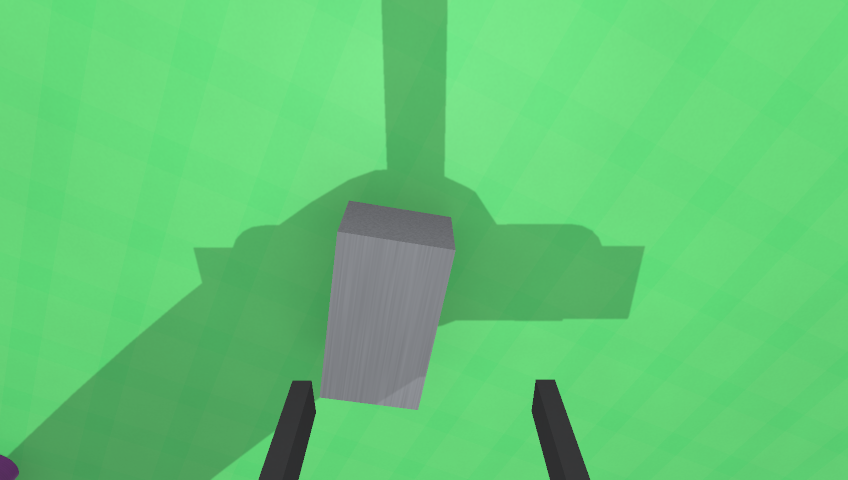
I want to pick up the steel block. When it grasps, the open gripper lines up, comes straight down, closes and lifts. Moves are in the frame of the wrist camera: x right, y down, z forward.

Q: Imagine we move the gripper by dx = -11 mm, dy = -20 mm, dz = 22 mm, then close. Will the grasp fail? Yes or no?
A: No
